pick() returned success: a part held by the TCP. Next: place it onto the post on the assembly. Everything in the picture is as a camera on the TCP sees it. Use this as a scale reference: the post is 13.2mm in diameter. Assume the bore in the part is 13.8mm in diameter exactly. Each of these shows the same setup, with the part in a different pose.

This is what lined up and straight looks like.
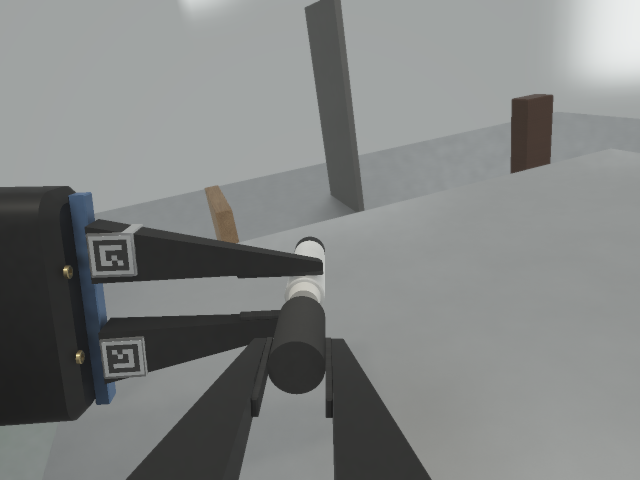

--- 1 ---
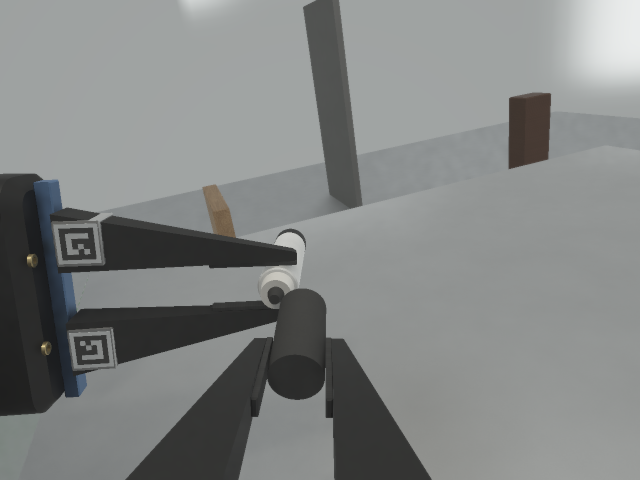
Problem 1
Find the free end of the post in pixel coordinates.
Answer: [274, 299]
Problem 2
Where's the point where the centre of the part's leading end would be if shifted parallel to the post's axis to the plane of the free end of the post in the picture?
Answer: [303, 302]

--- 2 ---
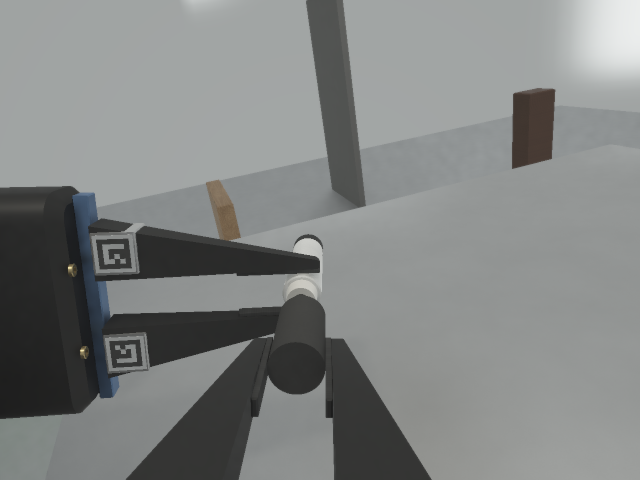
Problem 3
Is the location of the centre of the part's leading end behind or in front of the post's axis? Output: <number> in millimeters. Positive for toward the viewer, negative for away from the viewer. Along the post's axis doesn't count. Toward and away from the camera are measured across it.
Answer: 1.5
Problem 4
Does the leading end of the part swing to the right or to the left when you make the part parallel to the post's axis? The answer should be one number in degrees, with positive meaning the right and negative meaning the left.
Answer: 0
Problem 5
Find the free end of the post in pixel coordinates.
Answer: [300, 306]
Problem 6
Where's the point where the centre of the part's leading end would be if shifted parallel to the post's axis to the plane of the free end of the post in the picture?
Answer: [304, 303]

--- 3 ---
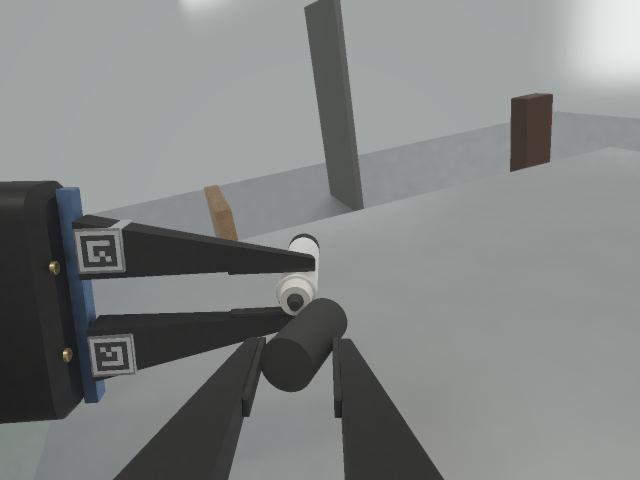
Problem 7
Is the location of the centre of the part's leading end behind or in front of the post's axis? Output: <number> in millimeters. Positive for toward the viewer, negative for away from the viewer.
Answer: -1.9
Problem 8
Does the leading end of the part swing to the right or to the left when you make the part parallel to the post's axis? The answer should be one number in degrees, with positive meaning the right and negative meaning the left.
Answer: -18
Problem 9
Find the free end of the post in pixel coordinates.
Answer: [294, 306]
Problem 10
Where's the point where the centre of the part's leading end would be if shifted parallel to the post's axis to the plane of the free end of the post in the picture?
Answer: [325, 313]

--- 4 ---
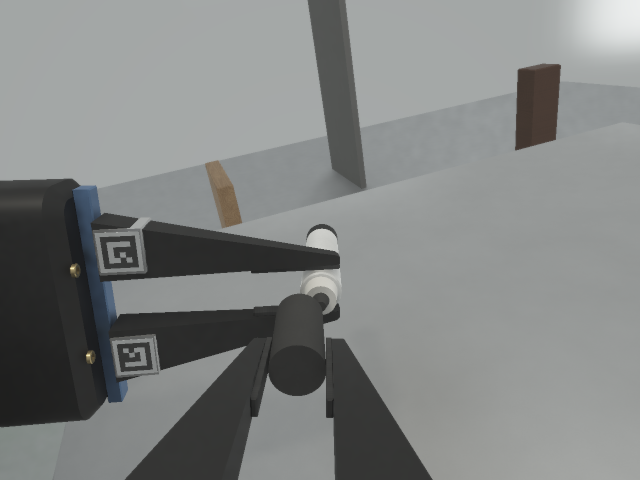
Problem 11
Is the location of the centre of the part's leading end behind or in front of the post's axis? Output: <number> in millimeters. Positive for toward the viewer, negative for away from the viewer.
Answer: -3.0
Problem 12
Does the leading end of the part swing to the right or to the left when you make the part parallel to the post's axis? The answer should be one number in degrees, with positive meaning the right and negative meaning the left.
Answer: 2
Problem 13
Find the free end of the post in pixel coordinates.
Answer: [320, 306]
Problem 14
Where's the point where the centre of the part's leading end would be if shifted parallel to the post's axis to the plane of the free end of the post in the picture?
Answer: [299, 312]

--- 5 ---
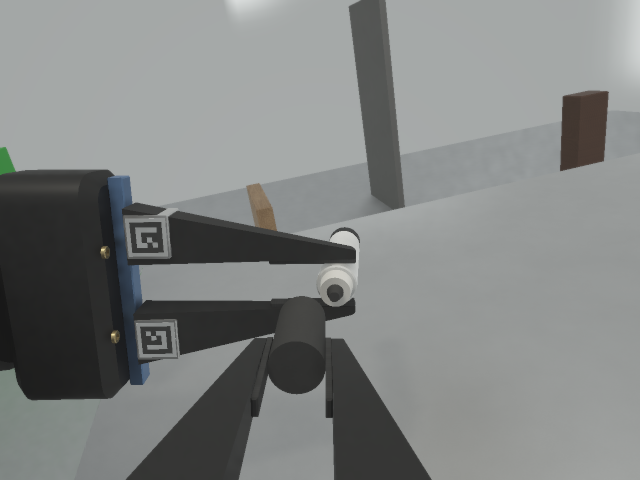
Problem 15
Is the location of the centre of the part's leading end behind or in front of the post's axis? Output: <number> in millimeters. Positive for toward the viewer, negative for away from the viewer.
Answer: -8.4
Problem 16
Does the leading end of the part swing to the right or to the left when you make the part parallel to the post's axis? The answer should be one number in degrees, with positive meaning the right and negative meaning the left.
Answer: 5
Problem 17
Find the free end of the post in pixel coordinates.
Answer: [334, 297]
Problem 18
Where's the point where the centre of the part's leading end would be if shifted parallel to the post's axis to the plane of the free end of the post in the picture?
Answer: [304, 310]

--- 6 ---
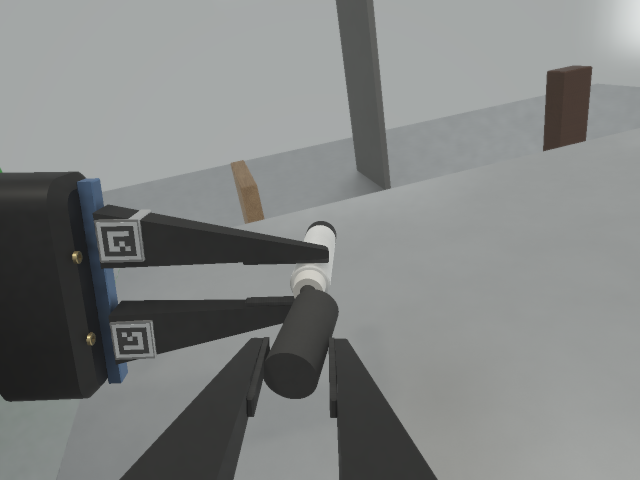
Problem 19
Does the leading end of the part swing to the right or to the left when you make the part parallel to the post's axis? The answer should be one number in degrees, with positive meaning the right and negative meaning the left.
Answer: -6
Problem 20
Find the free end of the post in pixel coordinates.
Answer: [306, 298]
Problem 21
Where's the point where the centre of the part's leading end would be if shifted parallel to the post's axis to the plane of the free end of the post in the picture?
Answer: [317, 298]

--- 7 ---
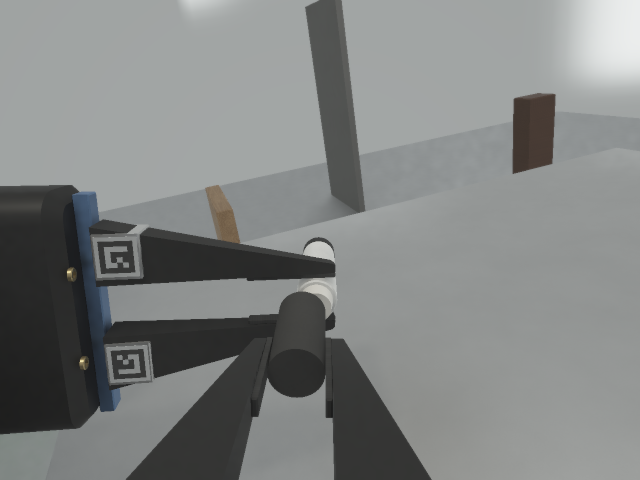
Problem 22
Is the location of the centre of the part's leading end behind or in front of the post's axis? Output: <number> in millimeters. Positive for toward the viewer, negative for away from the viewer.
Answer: 0.7
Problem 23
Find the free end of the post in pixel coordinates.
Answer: [315, 313]
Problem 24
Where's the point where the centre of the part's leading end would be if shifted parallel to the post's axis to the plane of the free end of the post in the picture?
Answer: [302, 310]
